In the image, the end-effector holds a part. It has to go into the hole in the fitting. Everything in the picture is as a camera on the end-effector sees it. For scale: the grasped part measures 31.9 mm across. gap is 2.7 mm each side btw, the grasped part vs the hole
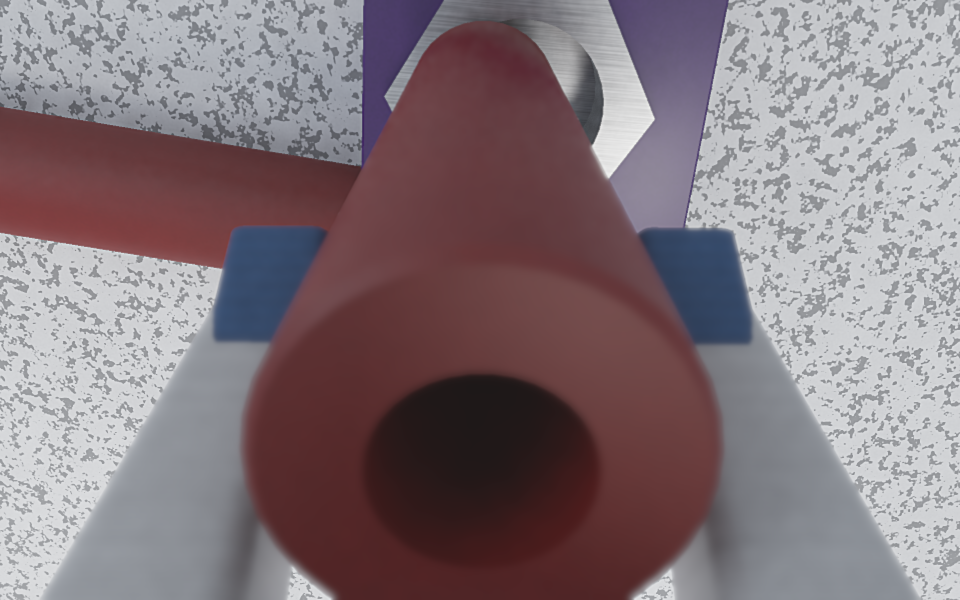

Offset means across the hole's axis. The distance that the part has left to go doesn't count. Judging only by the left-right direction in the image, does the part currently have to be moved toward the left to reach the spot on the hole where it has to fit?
No
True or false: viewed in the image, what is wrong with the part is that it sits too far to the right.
False
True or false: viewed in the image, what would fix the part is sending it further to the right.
True
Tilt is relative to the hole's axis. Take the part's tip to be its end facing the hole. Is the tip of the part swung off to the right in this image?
No.
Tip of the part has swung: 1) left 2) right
1
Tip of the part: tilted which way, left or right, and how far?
3° to the left
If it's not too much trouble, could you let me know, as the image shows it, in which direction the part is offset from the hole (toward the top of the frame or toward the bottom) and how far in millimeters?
Toward the top of the frame, 2.5 mm
